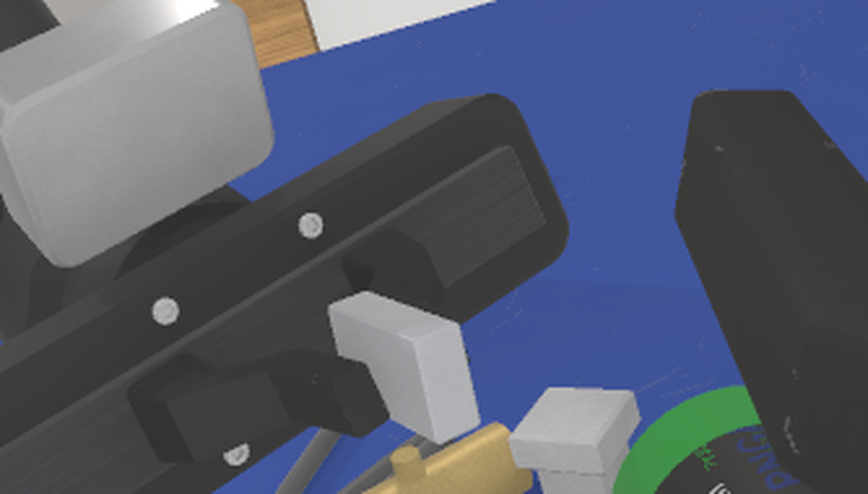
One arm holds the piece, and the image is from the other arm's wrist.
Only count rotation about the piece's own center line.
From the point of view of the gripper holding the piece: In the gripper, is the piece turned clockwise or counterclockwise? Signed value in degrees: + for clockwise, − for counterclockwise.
-10

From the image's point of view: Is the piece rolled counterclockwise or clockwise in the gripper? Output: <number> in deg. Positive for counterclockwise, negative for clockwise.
-10

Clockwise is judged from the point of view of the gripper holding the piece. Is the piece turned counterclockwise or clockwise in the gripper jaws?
counterclockwise

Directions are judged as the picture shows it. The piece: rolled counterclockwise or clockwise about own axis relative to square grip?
clockwise
